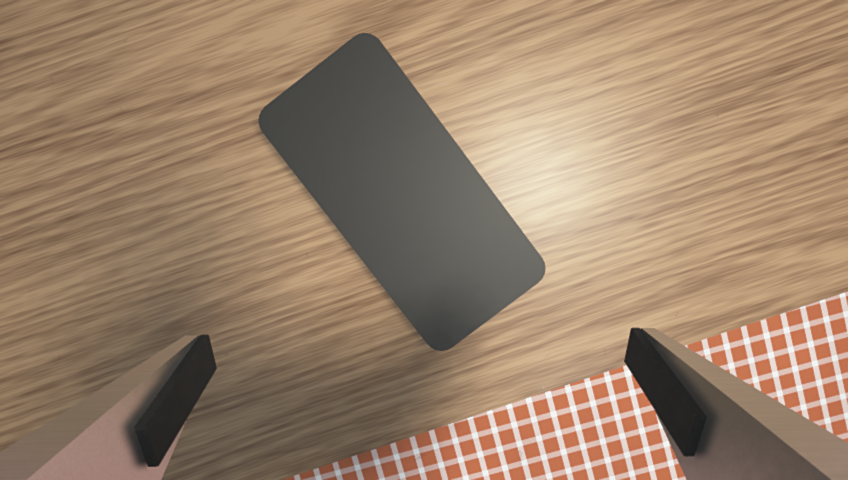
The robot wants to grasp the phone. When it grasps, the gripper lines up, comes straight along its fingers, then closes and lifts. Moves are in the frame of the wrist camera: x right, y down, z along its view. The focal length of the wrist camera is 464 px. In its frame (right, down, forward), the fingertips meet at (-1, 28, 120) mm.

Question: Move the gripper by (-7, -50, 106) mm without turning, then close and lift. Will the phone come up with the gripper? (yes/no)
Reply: no
